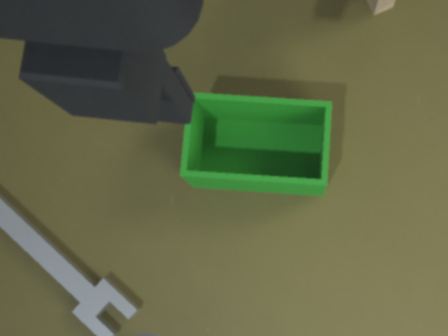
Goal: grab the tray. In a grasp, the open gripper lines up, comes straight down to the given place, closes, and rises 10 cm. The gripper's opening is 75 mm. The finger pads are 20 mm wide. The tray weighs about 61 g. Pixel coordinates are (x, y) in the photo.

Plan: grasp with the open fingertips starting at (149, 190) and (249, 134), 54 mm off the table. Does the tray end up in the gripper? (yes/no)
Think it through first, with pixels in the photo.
Way in: clear.
Between the pads: nothing. They close 9 mm short of it.
Answer: no
